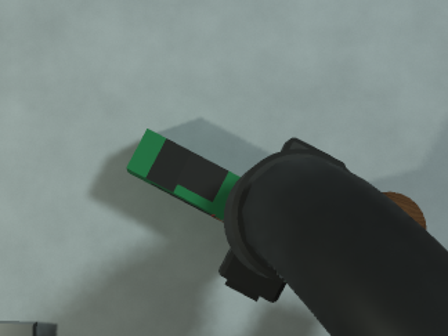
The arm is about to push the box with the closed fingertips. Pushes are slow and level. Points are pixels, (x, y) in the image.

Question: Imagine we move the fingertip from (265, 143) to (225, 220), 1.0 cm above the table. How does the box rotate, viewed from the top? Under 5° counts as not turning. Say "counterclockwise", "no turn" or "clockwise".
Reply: clockwise
